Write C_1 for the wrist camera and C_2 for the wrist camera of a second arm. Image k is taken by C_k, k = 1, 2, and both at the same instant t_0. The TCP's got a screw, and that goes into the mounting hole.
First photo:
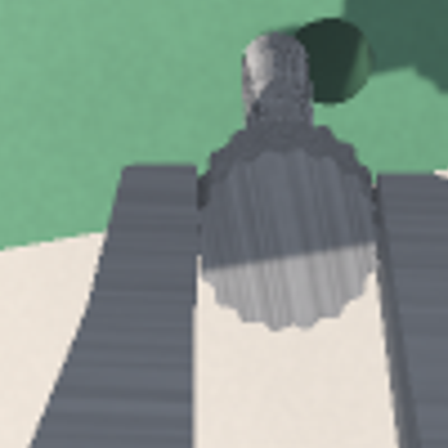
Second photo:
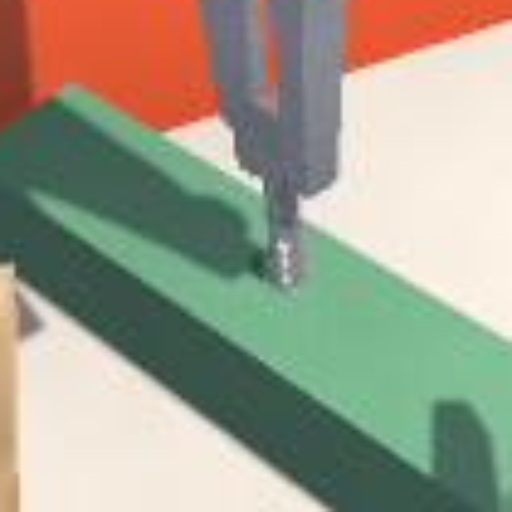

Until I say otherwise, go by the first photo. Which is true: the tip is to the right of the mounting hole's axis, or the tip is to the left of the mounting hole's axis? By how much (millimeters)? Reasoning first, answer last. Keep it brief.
Tip at (274,62), mounting hole at (329,61)
Gap along the axis ≈ 0.2 mm
Pushed straight in, it lands at (274,61)
Its miss has a component of 54.3 px left
Scale that way ≈ 16.77 px/mm
Offset = 54.3 / 16.77 = 3.2 mm
Final answer: 3.2 mm left
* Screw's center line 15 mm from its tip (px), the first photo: (282,173)
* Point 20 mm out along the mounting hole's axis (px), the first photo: (346,213)
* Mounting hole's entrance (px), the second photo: (271,263)
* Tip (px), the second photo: (288,278)
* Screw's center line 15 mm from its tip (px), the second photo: (280,178)
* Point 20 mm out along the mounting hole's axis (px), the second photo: (259,129)
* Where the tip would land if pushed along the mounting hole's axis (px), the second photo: (288,279)
